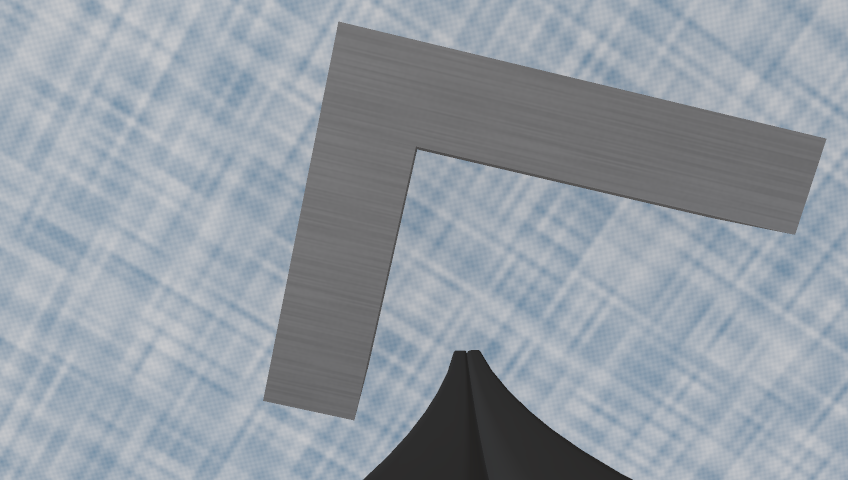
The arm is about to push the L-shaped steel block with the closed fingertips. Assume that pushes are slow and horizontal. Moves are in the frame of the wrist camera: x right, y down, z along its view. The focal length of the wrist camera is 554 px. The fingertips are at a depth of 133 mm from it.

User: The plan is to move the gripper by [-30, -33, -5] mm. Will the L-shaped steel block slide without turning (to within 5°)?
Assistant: No.
